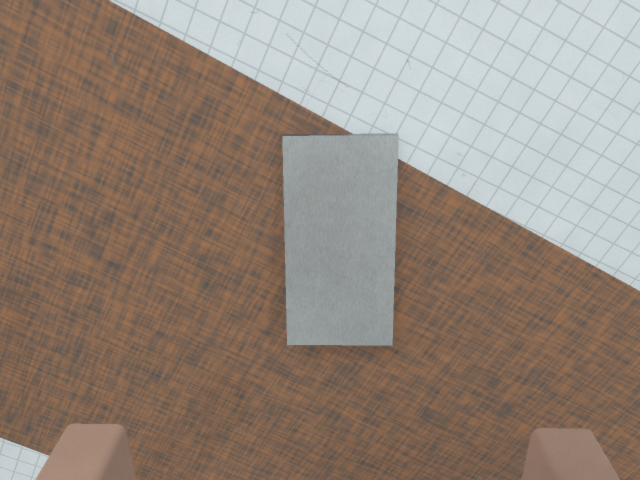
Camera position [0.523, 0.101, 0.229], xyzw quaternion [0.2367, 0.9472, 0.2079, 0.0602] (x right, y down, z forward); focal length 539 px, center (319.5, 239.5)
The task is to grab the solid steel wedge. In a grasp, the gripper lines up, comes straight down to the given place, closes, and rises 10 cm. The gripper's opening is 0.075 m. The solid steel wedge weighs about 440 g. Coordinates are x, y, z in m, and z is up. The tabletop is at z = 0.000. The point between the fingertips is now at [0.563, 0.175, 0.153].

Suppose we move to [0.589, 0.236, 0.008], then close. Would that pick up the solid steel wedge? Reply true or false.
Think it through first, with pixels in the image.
Open fingertips: [262, 328] and [415, 329]
Their height above the table: 0.008 m
Way in: clear.
The fingers overlap it by 0.013 m from their tips.
Width at the pads: 0.048 m
Once gripped, the pads press on it head-on.
Weight: about 440 g
Center of mass: [339, 264], 0.032 m horizontally from the middle of where it's gripped
The pads can hold that.
Answer: true

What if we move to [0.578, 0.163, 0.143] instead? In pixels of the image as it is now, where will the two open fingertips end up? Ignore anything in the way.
[56, 418] and [416, 421]

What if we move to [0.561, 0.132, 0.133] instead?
[44, 245] and [424, 247]

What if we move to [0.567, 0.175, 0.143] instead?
[135, 437] and [489, 440]

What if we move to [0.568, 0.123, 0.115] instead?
[31, 192] and [364, 193]
